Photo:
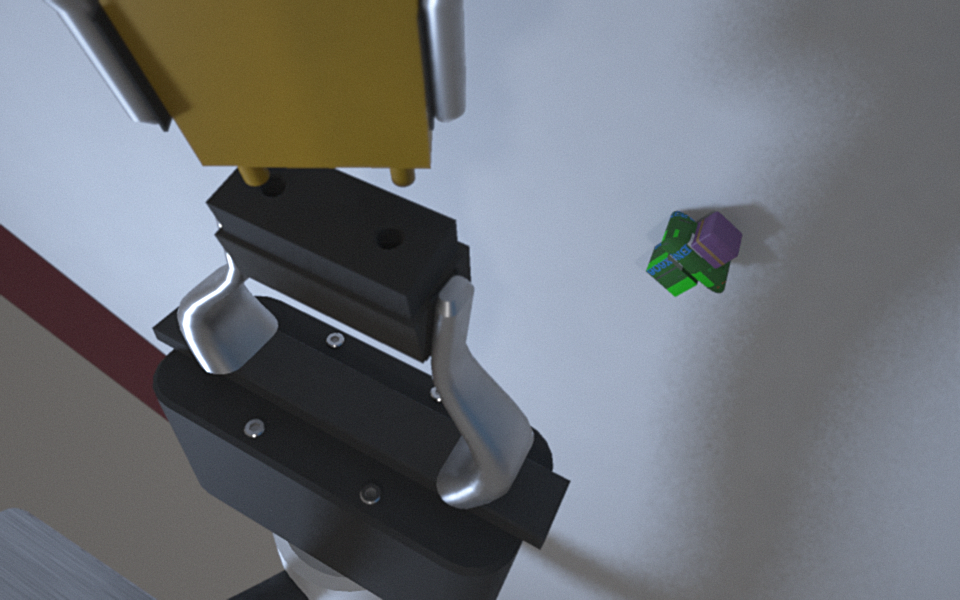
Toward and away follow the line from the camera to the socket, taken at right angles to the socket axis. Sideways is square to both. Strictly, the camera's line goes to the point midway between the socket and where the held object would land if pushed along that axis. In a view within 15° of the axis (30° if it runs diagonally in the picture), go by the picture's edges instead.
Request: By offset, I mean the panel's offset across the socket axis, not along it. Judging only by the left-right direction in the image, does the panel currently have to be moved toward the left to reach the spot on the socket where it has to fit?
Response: Yes
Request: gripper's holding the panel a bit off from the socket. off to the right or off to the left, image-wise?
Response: to the right
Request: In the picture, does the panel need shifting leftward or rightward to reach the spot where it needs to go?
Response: It needs shifting leftward.
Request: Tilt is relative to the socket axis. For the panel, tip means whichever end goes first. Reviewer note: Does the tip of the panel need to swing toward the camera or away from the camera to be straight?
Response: The tip needs to swing 3.0° toward the camera.
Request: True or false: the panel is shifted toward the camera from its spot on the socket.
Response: False
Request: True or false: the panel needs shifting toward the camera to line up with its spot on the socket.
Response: True
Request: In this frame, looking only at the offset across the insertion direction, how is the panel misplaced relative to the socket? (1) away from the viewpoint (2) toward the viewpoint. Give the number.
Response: 1
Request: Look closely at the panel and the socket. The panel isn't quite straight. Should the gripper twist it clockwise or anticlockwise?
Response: clockwise
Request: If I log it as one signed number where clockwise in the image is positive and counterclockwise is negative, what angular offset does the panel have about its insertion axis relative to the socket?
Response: -27.7°
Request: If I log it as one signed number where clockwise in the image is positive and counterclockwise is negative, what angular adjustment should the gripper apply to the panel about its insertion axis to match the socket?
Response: 27.7°
